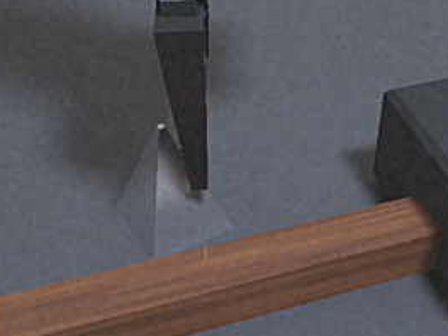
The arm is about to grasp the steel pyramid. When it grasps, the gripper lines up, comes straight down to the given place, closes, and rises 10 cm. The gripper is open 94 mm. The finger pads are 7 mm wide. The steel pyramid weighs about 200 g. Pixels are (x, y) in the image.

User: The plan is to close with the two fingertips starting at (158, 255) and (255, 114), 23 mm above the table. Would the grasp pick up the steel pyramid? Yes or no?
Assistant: No
